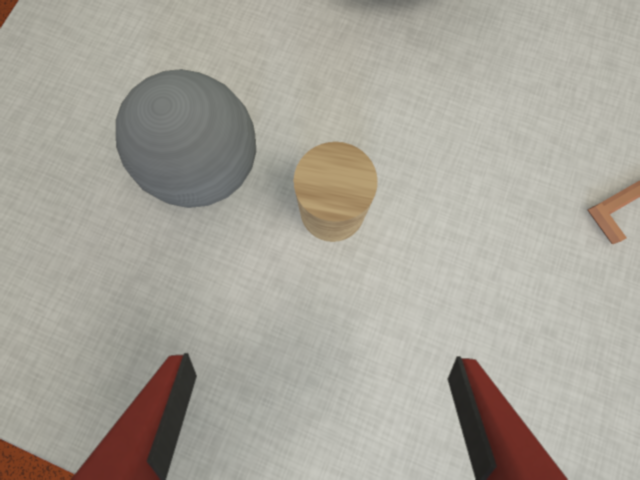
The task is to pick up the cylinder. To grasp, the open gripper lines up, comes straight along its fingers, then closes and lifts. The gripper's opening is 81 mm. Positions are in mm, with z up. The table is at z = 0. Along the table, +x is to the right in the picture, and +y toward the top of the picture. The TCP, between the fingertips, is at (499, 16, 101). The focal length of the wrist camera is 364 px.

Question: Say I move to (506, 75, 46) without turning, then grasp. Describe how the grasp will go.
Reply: A finger catches its edge, and pushes it aside.

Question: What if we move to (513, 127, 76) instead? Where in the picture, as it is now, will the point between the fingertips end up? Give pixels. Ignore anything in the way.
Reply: (354, 93)

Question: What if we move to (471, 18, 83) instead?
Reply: (245, 352)

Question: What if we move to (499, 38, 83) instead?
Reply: (321, 297)

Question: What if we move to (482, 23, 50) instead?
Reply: (285, 333)

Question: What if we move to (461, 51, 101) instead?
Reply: (209, 256)

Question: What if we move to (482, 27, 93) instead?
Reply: (271, 328)

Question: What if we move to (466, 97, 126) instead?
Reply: (207, 87)

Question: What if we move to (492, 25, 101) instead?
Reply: (302, 336)
